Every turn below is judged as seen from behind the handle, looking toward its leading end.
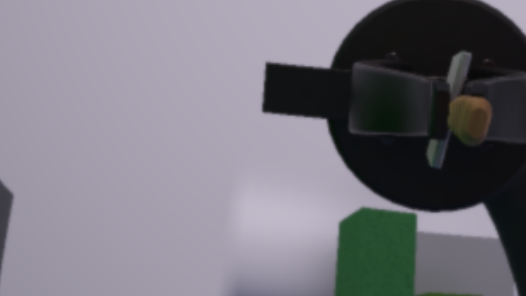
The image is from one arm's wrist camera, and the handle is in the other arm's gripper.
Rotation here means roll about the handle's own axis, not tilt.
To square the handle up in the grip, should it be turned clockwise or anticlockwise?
clockwise
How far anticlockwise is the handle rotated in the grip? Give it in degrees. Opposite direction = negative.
12.0
